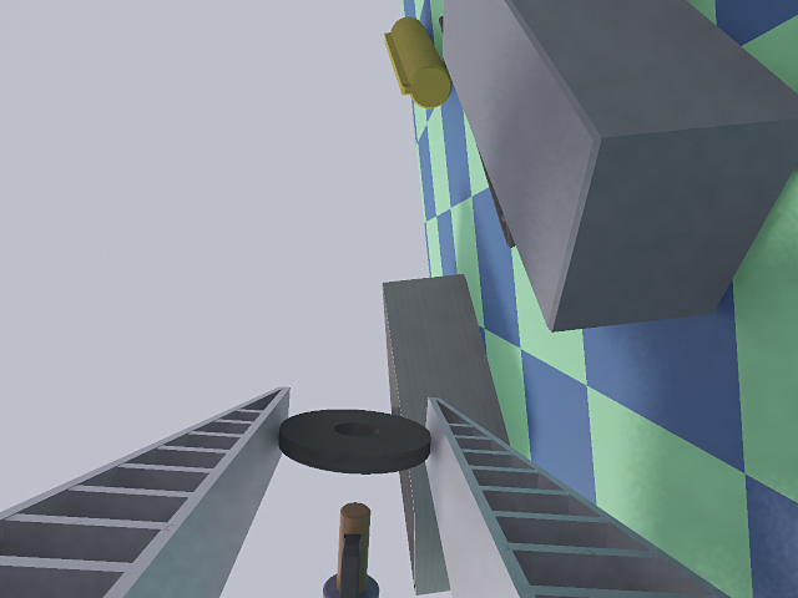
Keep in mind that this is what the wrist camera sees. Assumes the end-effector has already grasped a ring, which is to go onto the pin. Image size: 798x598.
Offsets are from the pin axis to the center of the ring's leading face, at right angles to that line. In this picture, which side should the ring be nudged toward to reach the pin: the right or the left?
It should be nudged toward the right.
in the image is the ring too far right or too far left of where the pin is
too far left
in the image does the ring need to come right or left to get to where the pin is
right
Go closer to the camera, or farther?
Farther.
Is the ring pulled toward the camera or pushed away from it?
pulled
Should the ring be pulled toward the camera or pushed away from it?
pushed
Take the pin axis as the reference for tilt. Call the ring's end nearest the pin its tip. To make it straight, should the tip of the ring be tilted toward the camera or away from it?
The tip should be tilted 5° away from the camera.
